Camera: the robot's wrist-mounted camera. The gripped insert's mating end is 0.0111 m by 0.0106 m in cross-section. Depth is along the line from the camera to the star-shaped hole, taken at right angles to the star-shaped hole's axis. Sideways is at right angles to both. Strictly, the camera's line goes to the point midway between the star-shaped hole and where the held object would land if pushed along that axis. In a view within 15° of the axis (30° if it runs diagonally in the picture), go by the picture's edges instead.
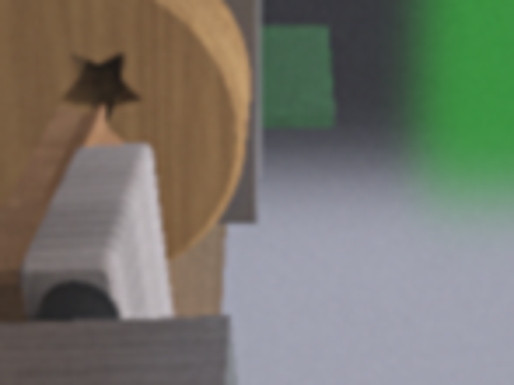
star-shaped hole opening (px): [99, 87]
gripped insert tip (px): [86, 133]
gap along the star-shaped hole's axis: 12 mm
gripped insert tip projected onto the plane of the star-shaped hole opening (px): [101, 103]
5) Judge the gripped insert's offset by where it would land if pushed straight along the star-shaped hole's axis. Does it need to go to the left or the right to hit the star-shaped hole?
left
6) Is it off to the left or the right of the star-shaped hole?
right
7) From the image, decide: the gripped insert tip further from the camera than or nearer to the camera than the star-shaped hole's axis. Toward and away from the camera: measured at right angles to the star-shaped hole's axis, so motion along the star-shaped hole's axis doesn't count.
further
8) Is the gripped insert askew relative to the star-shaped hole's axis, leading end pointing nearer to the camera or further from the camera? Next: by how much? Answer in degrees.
4° nearer
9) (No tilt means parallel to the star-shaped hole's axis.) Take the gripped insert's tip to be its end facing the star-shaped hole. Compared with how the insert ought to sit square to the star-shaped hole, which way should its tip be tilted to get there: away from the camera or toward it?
Away from the camera
